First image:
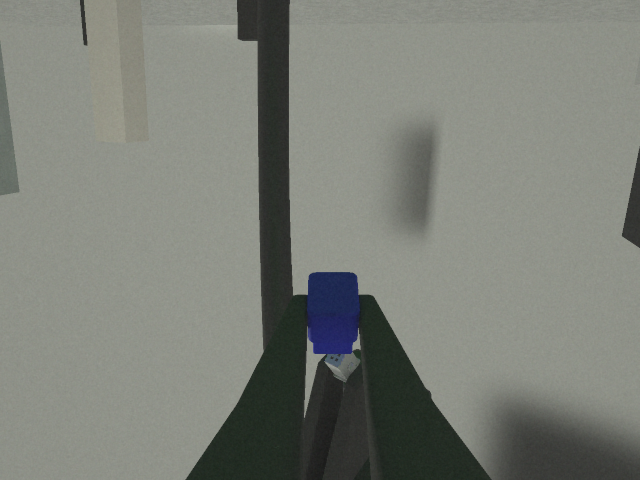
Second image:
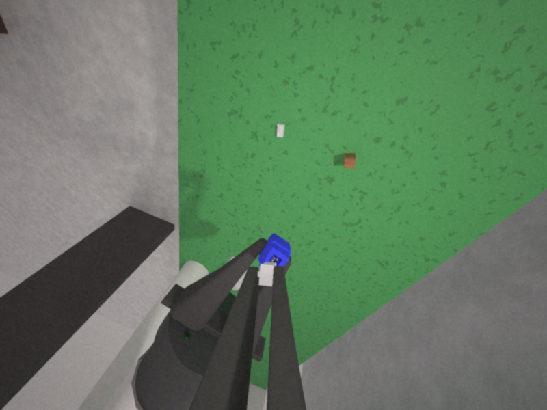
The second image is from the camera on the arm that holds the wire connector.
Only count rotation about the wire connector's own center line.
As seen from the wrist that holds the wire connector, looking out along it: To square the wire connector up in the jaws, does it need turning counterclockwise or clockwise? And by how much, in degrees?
Counterclockwise, 6 deg

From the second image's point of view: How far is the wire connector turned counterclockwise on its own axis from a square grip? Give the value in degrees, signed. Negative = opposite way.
-6
